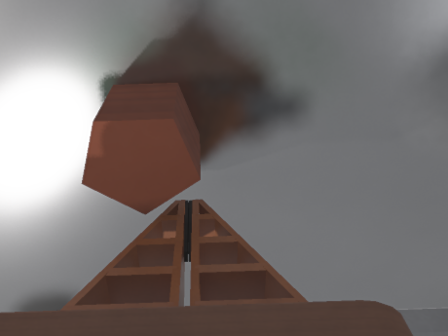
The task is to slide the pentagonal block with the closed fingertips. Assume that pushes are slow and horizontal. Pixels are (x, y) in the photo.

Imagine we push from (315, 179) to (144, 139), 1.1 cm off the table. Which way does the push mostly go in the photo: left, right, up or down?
left

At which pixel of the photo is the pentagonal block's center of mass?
(144, 142)

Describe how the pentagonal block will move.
It slides along with almost no turn.
